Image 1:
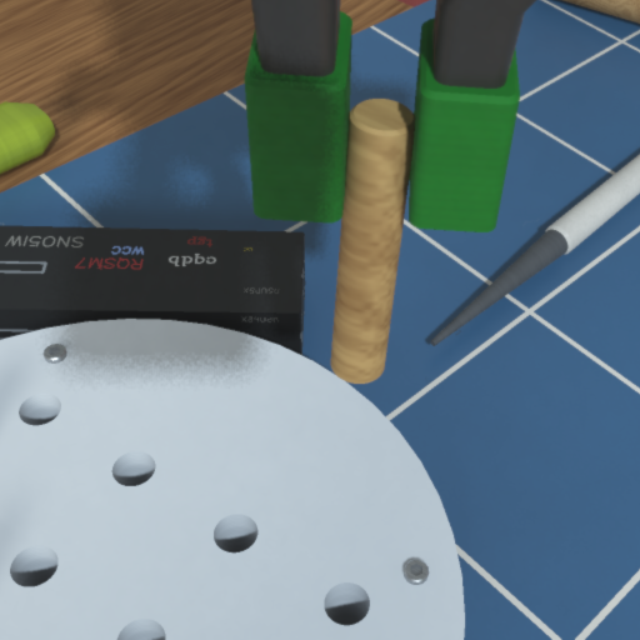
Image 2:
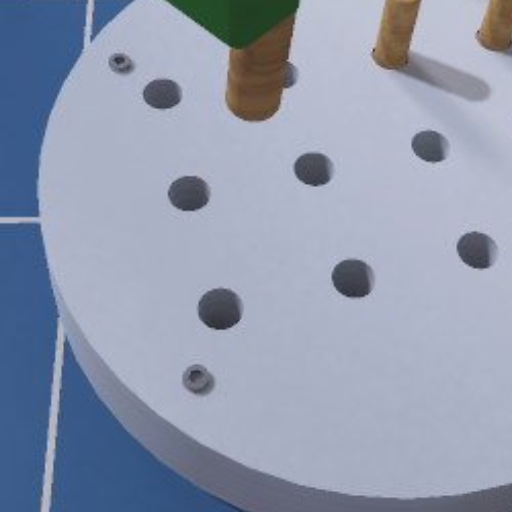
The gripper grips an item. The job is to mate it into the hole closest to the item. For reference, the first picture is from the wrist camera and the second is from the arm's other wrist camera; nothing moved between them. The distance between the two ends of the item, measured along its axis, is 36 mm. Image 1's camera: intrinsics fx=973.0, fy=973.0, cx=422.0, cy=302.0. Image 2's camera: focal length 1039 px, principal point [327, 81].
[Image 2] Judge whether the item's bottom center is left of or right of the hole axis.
Right

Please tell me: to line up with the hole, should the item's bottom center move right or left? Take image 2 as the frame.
Left

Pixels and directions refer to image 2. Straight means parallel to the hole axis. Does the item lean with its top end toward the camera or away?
toward

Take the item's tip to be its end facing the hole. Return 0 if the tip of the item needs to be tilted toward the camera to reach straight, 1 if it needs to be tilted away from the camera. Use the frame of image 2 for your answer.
0

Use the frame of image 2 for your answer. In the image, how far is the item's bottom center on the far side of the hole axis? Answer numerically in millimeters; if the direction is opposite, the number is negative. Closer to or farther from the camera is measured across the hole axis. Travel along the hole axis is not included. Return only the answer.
-2

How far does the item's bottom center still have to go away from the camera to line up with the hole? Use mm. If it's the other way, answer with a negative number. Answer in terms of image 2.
2

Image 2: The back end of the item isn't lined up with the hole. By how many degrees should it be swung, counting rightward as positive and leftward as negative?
-1.6°

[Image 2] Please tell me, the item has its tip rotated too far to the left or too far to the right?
Too far to the left.
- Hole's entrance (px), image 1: [347, 603]
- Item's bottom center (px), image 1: [357, 366]
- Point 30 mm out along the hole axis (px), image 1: [351, 504]
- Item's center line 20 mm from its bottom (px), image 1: [370, 239]
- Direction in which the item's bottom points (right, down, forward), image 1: [-0.12, 0.74, 0.67]
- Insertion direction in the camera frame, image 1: [-0.08, 0.69, 0.72]
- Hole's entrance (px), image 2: [220, 308]
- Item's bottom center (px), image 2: [252, 100]
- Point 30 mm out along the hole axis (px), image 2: [226, 208]
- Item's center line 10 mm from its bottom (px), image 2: [259, 50]
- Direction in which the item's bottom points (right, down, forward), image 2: [-0.14, 0.58, 0.81]
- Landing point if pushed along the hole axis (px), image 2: [234, 319]
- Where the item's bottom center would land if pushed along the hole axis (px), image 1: [347, 587]

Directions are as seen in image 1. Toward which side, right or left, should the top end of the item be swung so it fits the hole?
left
